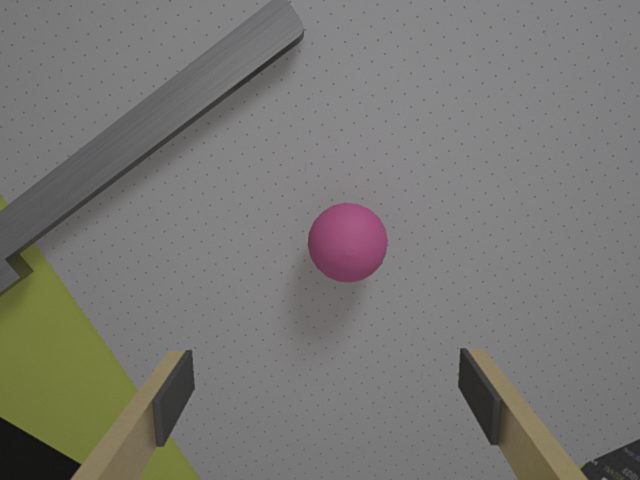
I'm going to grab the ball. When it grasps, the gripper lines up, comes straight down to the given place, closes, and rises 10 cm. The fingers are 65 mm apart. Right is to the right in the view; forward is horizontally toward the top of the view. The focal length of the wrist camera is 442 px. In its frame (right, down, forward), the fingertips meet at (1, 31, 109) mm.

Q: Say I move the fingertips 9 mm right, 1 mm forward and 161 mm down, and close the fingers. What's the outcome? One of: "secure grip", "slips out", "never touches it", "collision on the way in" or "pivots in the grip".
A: secure grip

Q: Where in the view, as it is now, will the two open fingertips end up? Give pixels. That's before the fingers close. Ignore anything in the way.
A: (286, 236) and (394, 235)

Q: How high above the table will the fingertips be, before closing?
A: 6 mm
